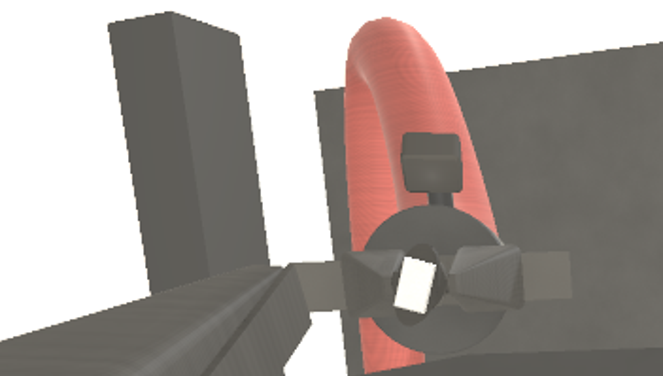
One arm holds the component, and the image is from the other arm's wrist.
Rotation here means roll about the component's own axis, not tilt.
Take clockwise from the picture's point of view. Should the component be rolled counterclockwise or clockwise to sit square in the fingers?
Counterclockwise
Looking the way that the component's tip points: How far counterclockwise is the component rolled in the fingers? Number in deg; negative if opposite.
+18
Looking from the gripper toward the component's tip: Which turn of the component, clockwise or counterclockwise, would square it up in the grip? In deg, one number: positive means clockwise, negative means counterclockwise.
+18
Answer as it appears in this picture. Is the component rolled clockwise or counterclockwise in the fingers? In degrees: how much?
18 degrees clockwise
